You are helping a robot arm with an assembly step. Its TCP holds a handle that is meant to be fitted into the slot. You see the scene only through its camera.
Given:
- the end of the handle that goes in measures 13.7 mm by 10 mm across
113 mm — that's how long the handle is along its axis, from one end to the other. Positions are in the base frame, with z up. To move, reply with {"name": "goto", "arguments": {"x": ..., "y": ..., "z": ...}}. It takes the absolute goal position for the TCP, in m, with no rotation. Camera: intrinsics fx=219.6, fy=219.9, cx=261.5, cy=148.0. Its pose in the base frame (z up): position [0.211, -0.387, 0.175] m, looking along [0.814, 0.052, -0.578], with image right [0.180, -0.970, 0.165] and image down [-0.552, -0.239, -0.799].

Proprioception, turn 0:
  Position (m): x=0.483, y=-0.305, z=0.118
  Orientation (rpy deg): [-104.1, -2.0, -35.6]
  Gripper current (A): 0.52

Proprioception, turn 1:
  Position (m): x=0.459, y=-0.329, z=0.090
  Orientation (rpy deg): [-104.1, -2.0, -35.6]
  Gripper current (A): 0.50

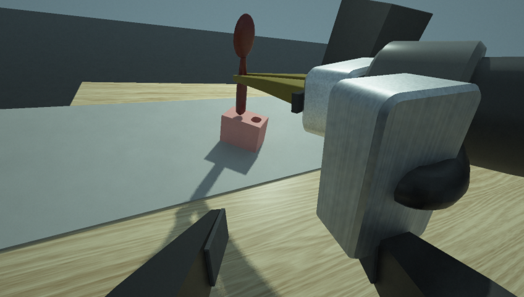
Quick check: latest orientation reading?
[-104.1, -2.0, -35.6]
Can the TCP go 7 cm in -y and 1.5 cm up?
{"name": "goto", "arguments": {"x": 0.459, "y": -0.399, "z": 0.105}}
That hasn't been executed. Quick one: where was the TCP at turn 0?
x=0.483, y=-0.305, z=0.118
